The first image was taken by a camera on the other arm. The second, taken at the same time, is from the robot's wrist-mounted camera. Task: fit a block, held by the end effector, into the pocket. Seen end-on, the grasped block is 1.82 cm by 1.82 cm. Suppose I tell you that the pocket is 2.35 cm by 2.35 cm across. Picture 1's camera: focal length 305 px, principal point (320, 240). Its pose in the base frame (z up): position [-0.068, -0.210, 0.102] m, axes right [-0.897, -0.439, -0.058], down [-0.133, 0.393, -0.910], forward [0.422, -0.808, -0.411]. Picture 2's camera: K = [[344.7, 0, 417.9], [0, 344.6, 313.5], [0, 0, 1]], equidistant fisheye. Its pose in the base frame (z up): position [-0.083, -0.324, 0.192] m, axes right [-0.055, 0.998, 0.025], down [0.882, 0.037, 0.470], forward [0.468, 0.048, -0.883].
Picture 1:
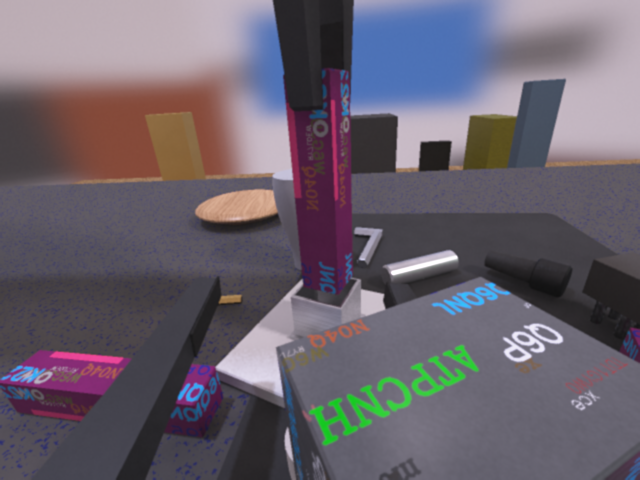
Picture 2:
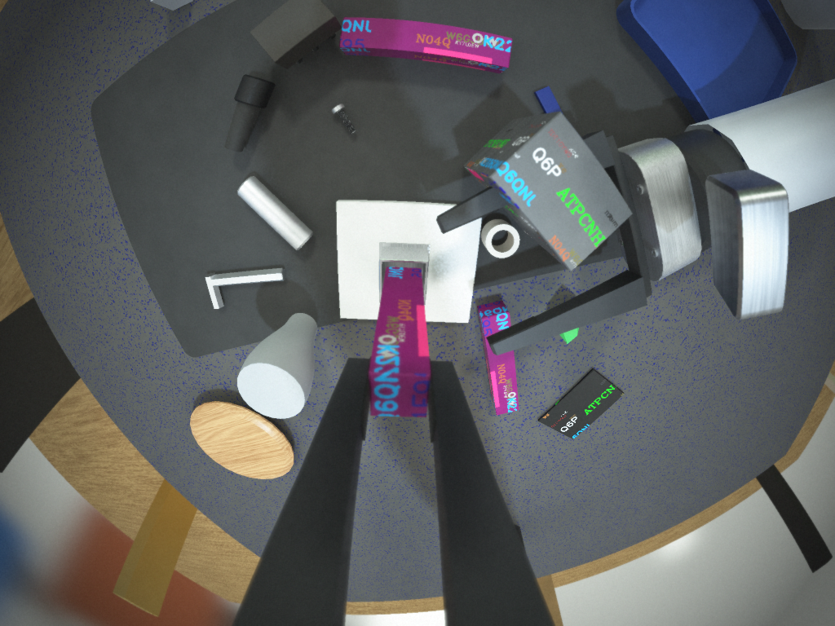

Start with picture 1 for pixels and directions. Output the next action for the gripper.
It's lined up and straight, so guide it straight in.
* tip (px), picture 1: (328, 281)
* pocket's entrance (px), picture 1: (326, 287)
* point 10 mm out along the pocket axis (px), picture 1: (325, 269)
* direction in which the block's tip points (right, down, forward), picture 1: [0.06, 0.91, 0.41]
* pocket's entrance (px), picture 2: (403, 282)
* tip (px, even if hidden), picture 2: (403, 283)
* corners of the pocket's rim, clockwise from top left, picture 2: (381, 261), (426, 263), (423, 302), (381, 301)
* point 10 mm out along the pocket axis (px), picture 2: (402, 290)
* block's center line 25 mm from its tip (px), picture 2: (402, 303)
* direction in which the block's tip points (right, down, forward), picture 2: [-0.02, -0.47, 0.88]
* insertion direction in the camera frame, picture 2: [-0.02, -0.47, 0.88]
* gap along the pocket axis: 3.5 mm
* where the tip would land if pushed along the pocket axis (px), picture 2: (403, 280)
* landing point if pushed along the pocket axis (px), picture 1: (329, 287)
